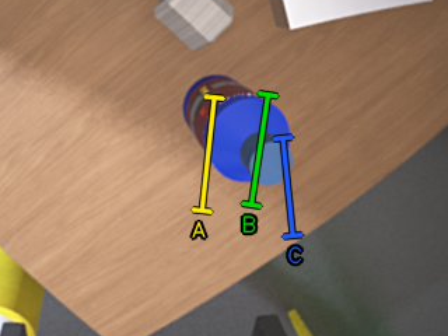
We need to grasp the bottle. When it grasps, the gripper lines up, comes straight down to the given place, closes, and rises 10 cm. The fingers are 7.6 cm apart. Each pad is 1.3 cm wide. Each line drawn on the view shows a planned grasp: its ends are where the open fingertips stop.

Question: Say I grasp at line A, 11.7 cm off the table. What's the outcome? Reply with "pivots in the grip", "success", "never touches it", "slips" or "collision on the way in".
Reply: never touches it
